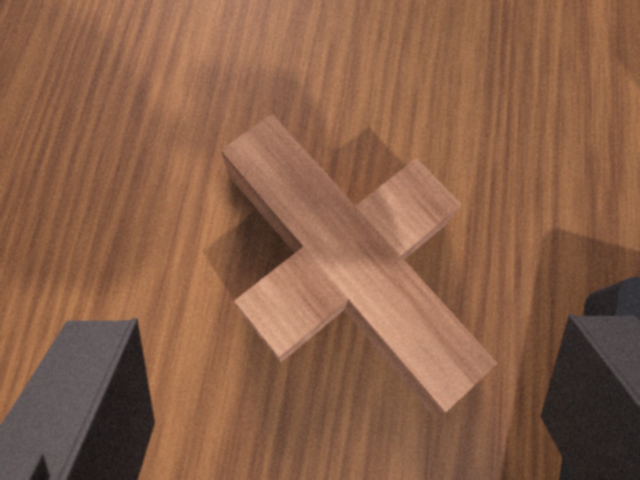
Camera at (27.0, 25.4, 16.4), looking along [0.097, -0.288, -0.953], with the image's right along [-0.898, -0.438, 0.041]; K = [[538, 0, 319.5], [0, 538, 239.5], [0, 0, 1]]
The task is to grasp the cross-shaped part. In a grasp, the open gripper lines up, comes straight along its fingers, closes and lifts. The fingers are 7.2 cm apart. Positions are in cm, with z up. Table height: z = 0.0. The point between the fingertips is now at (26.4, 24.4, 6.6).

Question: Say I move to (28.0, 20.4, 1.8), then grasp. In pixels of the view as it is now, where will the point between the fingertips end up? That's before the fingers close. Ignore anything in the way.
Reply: (345, 229)

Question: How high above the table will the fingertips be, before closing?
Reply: 1.8 cm

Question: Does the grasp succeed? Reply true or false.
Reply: false

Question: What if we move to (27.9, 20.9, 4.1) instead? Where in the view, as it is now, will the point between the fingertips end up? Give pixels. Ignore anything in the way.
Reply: (348, 218)

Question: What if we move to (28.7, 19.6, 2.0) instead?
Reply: (336, 193)

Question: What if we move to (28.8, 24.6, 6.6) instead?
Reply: (228, 320)

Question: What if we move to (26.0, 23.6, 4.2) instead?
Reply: (375, 353)

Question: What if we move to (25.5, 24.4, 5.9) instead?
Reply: (389, 393)

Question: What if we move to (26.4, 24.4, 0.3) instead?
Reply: (331, 385)

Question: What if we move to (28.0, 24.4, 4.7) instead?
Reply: (277, 343)
